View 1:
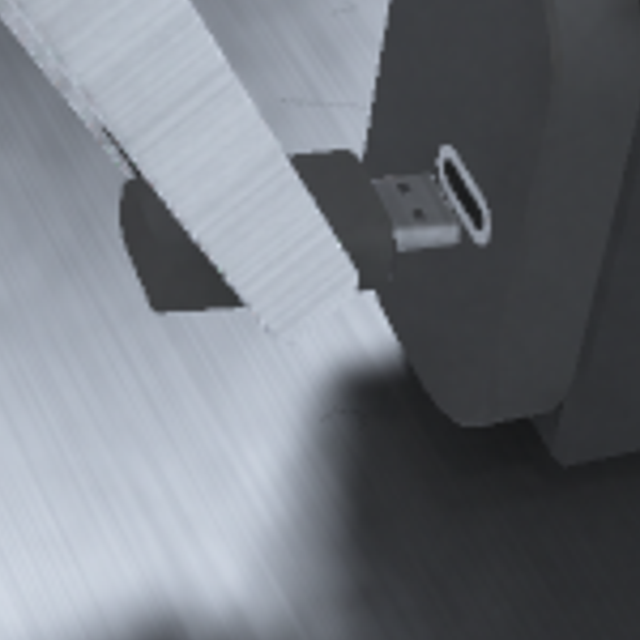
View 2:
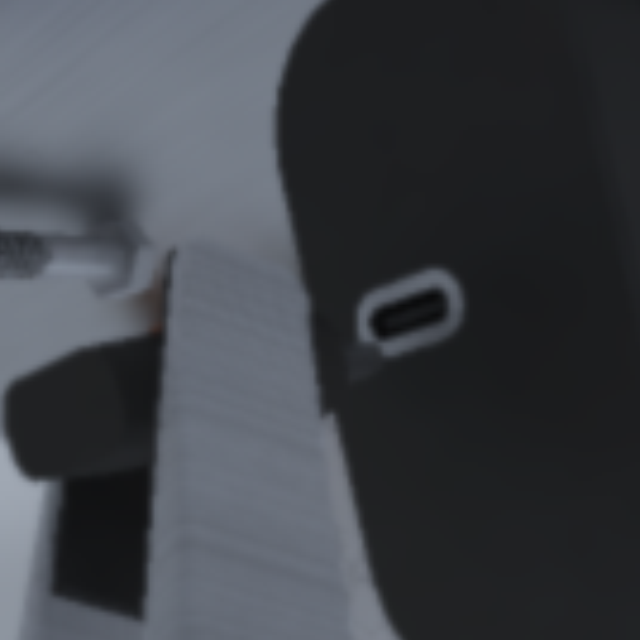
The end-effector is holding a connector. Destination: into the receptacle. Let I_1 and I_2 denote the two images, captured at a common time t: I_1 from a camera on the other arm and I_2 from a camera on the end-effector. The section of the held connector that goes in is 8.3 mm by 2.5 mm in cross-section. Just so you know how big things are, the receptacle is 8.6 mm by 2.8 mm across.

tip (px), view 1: [444, 207]
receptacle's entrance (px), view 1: [464, 194]
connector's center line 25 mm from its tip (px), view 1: [170, 242]
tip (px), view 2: [345, 367]
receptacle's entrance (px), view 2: [408, 314]
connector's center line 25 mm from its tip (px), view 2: [91, 411]
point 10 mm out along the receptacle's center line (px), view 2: [312, 326]
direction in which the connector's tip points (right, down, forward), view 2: [0.75, -0.15, 0.65]
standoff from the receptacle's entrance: 4 mm
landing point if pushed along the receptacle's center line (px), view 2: [382, 362]
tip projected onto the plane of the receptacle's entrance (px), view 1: [486, 199]
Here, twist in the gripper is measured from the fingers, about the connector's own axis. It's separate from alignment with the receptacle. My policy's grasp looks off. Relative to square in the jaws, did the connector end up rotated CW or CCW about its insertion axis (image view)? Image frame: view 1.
CW
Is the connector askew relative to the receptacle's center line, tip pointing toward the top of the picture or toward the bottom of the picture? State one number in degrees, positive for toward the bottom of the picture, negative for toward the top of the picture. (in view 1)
4
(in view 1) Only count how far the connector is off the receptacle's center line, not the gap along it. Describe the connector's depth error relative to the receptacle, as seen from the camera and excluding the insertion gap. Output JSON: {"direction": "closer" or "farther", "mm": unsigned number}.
{"direction": "closer", "mm": 5}
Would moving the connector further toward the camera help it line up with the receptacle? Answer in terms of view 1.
No
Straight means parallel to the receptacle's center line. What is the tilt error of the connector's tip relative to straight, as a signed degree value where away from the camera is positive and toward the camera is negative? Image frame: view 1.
-2°
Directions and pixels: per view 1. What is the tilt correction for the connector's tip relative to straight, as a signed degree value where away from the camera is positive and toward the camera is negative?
+2°
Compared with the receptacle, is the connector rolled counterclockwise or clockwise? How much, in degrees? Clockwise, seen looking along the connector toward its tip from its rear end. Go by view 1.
counterclockwise, 3 degrees
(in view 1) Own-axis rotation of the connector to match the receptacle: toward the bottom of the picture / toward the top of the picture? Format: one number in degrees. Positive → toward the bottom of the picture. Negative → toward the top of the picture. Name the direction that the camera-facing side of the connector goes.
3
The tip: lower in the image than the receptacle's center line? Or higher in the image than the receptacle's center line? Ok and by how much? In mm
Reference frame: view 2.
lower, 3 mm
